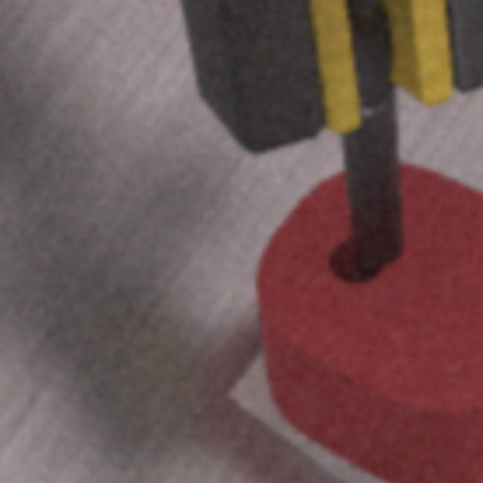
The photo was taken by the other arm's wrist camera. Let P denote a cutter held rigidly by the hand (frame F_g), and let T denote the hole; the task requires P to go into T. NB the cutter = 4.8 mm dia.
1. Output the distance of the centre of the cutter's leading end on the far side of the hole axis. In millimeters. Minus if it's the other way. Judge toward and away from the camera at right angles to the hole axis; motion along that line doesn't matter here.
-0.5
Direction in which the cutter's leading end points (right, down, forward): [0.31, 0.34, 0.89]
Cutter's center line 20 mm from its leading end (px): [369, 135]
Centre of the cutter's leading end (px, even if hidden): [378, 248]
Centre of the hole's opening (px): [356, 260]
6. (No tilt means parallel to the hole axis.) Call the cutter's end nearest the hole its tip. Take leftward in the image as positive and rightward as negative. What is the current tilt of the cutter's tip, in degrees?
-3.1°
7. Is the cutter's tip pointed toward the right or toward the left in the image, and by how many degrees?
Toward the right, 3.1°
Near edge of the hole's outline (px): [356, 284]
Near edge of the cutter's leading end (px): [378, 266]
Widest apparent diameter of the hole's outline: 57 px
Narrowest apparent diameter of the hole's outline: 46 px
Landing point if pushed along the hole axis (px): [378, 264]
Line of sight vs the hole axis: 32.3 degrees
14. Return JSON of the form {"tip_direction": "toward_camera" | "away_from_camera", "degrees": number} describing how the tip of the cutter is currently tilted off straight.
{"tip_direction": "away_from_camera", "degrees": 4.0}
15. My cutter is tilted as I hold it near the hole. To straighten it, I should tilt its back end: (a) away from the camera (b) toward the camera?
a
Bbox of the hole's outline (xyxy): [328, 237, 385, 284]
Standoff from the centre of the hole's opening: 2.8 mm
